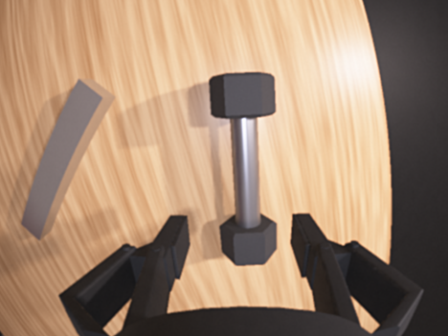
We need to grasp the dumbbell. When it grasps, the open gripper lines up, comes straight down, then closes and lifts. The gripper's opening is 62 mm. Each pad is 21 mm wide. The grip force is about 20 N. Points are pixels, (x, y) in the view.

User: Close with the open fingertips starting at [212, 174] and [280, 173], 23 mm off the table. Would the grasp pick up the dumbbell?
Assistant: Yes
